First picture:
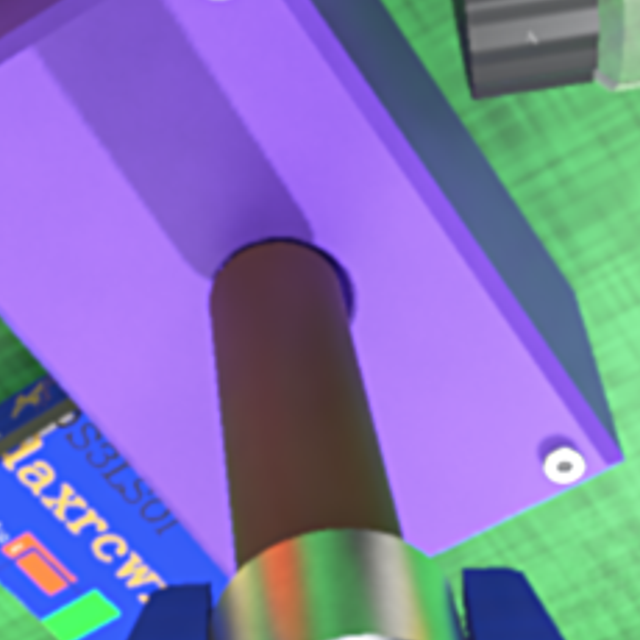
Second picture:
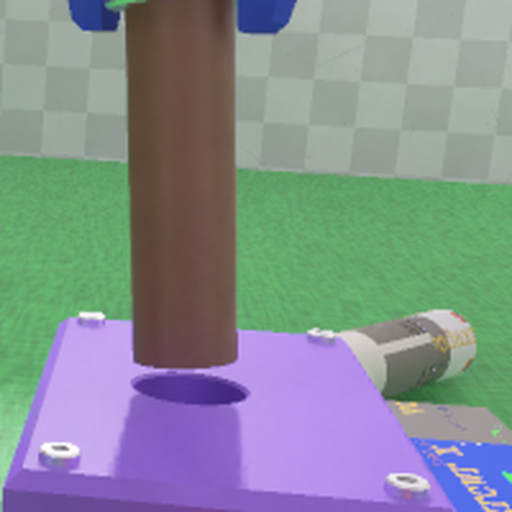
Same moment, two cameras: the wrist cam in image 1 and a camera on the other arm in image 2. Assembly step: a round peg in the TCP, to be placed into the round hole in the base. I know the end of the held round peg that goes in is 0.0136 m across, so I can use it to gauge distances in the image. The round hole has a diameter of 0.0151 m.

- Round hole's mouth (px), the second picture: (189, 387)
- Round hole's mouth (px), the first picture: (282, 301)
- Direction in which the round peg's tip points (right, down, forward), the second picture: [0.05, 0.98, 0.18]
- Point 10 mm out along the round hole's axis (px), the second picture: (196, 315)

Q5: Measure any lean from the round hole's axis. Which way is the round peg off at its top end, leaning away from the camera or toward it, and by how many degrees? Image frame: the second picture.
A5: Away from the camera, 3°

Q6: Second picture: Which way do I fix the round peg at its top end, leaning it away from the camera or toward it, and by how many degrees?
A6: Toward the camera, 3°

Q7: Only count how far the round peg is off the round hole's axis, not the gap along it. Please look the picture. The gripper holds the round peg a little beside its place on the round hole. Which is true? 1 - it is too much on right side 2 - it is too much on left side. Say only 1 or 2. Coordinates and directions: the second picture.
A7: 2

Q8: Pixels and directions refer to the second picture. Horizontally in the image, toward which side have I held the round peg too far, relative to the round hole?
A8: The left.
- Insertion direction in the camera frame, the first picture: [-0.01, -0.43, 0.90]
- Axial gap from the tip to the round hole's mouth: 5 mm
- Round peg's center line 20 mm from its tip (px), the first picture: (296, 419)

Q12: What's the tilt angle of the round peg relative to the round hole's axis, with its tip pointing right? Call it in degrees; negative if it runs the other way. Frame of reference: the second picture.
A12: 6
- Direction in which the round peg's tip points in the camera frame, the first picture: [-0.13, -0.42, 0.90]
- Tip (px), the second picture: (184, 359)
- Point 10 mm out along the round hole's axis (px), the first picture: (280, 356)
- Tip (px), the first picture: (275, 300)
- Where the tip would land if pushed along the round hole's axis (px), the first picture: (276, 276)
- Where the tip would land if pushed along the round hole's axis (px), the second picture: (181, 393)

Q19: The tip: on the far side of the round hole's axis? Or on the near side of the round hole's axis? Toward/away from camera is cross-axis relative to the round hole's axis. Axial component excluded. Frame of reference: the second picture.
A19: Near side

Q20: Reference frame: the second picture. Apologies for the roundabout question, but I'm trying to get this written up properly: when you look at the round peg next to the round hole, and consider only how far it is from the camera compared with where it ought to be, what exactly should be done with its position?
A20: Move it farther from the camera

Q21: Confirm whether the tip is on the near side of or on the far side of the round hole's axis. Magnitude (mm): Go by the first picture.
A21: 3 mm to the near side

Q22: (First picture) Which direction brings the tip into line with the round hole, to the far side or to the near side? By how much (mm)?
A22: 3 mm to the far side
